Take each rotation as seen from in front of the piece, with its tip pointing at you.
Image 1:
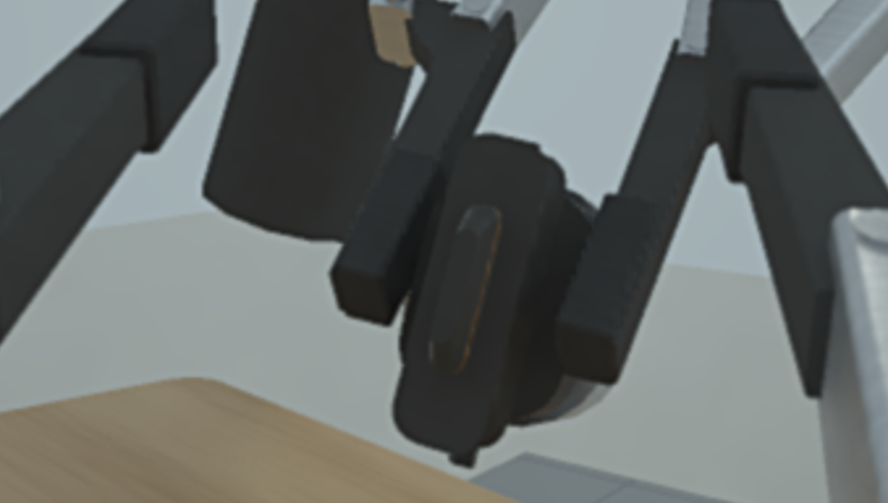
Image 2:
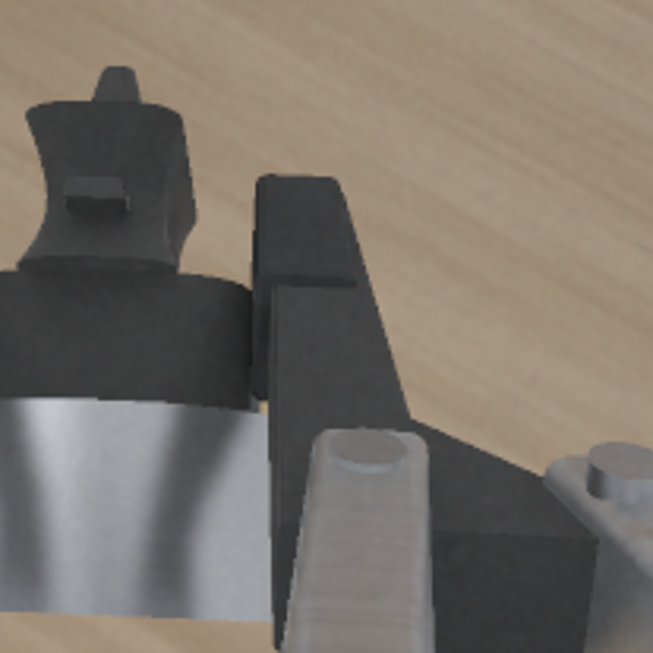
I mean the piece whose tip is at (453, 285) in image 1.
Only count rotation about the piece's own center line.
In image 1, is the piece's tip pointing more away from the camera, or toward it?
toward
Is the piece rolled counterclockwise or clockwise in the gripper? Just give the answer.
clockwise
